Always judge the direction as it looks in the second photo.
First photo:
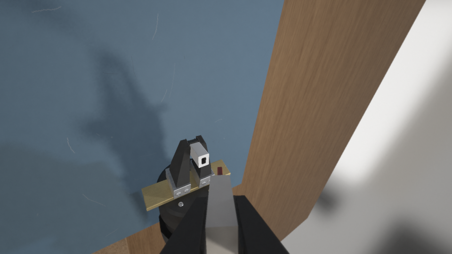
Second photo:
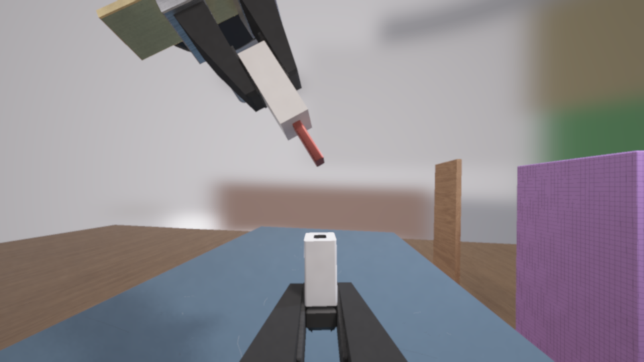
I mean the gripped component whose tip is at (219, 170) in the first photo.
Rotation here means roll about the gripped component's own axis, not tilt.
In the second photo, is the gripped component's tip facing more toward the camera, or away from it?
Toward
